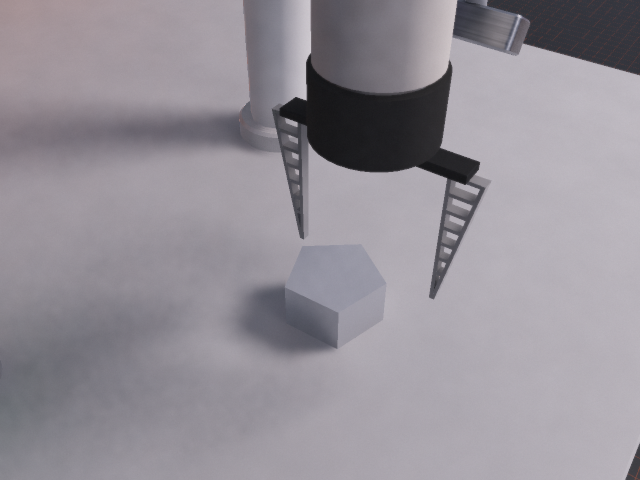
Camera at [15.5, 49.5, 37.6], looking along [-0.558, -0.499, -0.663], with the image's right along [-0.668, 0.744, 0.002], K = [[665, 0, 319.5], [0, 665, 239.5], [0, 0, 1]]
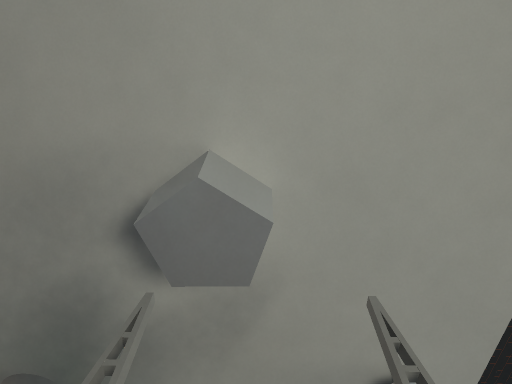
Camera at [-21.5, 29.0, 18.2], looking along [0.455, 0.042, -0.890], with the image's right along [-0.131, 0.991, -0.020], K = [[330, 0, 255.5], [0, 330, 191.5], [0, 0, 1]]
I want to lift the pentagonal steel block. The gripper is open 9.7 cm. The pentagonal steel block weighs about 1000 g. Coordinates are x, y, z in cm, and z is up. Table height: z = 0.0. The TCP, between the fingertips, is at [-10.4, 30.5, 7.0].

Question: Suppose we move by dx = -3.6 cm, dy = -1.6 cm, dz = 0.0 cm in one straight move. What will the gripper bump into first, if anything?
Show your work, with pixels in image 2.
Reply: Path of the gripper's tip: [260, 298] to [234, 230]
Height above the table: 7.0 cm to 7.0 cm
Nothing is in the way.
Answer: Nothing

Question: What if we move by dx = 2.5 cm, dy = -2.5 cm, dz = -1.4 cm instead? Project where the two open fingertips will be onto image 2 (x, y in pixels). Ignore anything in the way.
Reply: [114, 307] and [298, 310]

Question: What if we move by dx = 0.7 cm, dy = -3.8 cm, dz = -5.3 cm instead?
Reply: [116, 233] and [277, 235]

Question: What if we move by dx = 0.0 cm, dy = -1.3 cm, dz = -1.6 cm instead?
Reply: [138, 270] and [332, 273]

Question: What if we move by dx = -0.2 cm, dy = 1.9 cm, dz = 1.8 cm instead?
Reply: [189, 331] and [428, 336]

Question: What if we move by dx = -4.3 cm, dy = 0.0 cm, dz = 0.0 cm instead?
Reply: [153, 217] and [398, 221]

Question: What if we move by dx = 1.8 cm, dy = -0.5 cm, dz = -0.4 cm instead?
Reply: [146, 317] and [343, 320]

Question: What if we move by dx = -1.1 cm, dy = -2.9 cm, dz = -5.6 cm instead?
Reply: [132, 208] and [297, 210]
